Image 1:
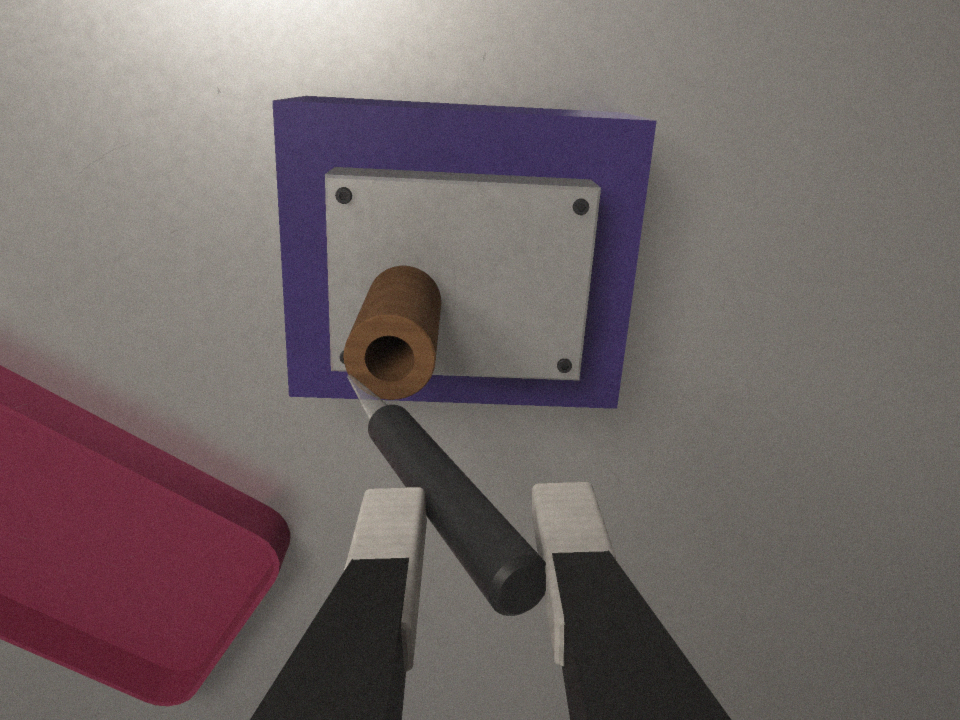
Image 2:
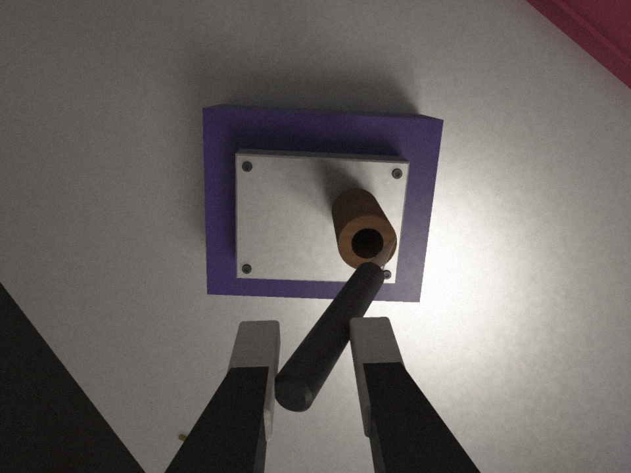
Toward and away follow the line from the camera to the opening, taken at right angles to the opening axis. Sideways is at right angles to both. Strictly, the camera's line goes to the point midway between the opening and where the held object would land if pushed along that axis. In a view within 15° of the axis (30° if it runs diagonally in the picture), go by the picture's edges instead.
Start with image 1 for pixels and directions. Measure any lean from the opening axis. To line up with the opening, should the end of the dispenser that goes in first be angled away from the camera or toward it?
toward
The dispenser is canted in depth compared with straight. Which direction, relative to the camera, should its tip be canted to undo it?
Toward the camera
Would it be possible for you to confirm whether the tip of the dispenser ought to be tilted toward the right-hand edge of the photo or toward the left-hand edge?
It ought to be tilted toward the right-hand edge.
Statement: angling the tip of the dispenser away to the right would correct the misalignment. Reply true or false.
true
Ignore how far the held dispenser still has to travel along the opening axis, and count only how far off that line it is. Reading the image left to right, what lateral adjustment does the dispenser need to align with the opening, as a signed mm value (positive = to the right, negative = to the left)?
+7.7 mm
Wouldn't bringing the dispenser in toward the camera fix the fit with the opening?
Yes
